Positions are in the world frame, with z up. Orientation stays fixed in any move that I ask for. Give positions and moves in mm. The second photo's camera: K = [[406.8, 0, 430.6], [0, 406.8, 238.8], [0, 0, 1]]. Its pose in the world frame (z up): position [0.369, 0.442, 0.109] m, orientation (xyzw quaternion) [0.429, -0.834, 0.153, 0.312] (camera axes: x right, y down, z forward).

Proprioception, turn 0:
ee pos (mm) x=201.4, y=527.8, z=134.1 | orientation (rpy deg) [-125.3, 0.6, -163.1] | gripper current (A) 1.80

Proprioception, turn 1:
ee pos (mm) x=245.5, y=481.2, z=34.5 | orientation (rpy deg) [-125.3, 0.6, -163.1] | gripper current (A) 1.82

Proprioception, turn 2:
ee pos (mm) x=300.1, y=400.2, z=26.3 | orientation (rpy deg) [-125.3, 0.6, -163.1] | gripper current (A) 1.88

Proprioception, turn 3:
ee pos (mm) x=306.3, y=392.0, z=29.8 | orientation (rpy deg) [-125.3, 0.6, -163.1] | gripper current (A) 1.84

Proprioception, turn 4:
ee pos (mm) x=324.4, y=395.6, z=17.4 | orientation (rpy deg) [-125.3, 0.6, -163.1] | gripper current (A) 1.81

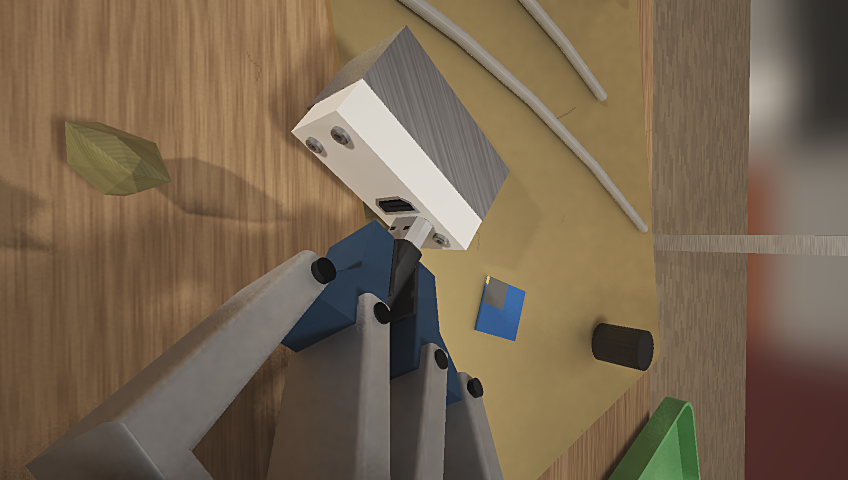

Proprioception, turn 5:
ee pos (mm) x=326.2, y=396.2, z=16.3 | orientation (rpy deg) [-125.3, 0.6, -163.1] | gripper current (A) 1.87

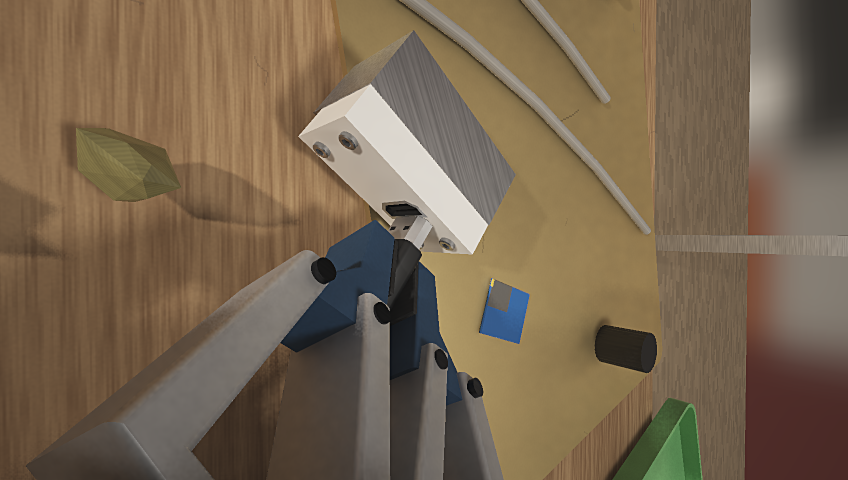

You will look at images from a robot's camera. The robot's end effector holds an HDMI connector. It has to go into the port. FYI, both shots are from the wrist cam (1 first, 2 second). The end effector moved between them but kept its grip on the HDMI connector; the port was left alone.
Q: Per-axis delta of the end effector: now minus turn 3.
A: x=19.9, y=4.2, z=-13.5
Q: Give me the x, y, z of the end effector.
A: x=326.2, y=396.2, z=16.3
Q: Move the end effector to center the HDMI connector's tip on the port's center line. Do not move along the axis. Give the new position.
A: x=330.6, y=397.5, z=15.8
